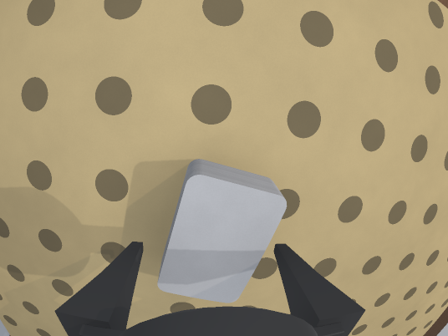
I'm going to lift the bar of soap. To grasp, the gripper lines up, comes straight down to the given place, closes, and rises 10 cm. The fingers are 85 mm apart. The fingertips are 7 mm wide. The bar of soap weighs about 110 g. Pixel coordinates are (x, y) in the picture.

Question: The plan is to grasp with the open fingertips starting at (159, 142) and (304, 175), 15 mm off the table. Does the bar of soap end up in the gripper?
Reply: No
